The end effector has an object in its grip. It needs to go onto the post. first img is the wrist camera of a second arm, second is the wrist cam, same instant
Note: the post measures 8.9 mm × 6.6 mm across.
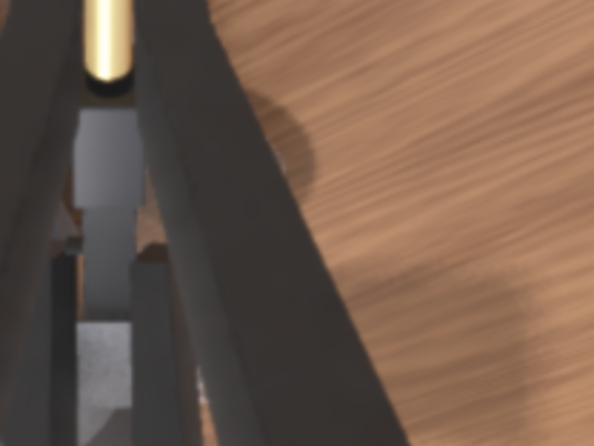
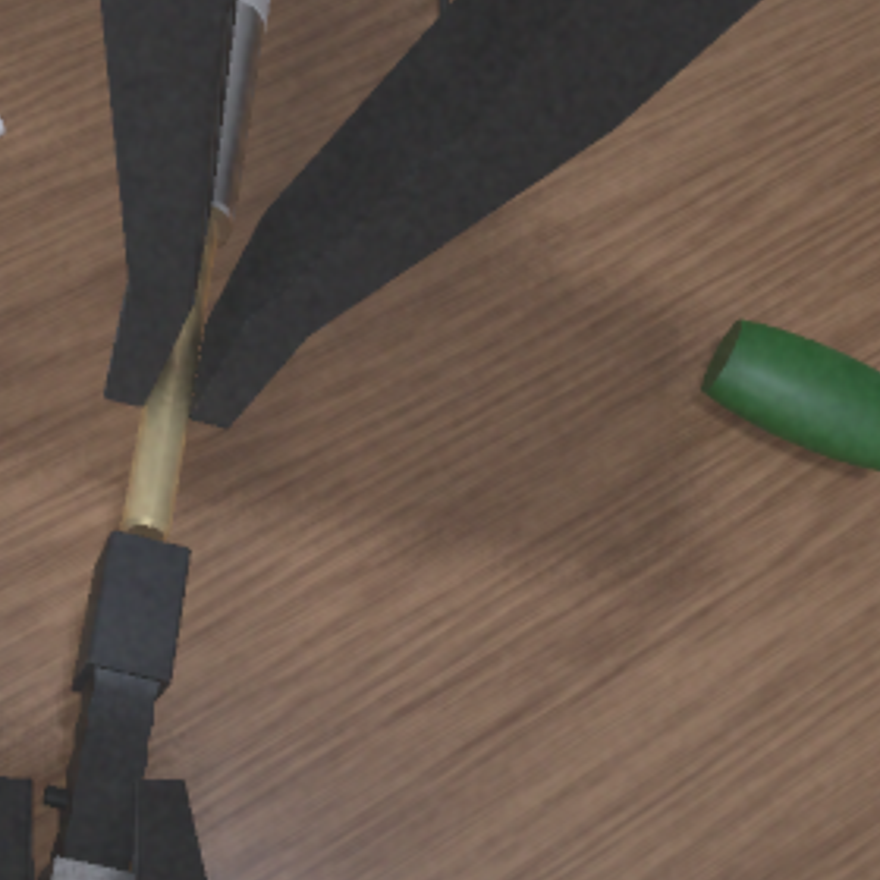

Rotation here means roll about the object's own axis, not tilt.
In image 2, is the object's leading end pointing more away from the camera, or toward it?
Away
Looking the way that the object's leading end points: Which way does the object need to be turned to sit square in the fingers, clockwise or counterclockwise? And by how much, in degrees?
Counterclockwise, 10°
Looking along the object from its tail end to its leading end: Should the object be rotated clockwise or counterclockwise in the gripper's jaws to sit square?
Counterclockwise
